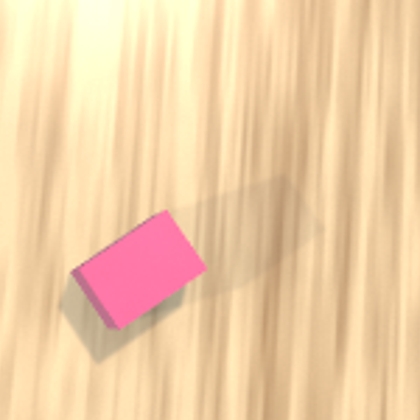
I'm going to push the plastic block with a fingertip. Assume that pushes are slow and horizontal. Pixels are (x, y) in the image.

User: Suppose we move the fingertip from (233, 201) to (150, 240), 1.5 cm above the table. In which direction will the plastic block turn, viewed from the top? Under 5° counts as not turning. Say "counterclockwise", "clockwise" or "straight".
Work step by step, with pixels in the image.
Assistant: In the image, it goes mostly left.
The center of mass is at (136, 270).
The push's line passes above the center of mass.
Pushing left, above the center of mass, turns it counterclockwise.
Answer: counterclockwise
